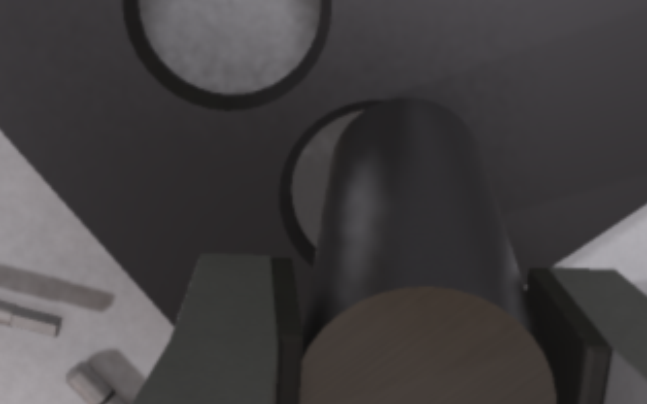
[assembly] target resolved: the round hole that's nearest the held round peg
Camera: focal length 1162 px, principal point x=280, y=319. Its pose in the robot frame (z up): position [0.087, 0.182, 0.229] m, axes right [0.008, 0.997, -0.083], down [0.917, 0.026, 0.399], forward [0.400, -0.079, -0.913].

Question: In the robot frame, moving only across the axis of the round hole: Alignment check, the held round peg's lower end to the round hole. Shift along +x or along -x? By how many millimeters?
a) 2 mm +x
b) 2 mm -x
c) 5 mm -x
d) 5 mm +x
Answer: d

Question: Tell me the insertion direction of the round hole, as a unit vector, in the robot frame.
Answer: [0.00, 0.00, -1.00]

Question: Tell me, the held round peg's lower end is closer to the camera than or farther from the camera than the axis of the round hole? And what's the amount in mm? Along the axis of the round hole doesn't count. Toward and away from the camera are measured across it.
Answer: Closer, 5 mm

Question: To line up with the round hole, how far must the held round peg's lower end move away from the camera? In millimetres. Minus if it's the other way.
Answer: +5

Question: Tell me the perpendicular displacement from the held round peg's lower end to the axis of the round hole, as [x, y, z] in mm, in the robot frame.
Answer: [5.4, -4.4, 0.0]

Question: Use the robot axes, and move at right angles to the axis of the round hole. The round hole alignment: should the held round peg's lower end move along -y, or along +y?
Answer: -y

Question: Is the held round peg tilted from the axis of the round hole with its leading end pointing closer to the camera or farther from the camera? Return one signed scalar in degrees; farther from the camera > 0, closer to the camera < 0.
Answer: +1.4

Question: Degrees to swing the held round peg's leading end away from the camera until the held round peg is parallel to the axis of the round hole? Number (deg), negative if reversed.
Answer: -1.4

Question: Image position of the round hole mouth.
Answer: x=378, y=198

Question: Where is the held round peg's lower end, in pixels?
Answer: x=406, y=173

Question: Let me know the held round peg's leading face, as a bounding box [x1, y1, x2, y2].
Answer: [329, 97, 483, 246]

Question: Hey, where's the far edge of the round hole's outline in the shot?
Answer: x=379, y=280

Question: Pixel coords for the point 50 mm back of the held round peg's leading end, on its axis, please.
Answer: x=413, y=279

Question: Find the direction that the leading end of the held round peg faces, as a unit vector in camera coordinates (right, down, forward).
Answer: [0.08, -0.38, 0.92]

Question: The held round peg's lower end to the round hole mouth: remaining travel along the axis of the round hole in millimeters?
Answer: 3 mm

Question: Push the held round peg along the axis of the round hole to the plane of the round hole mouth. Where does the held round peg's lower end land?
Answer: x=405, y=168
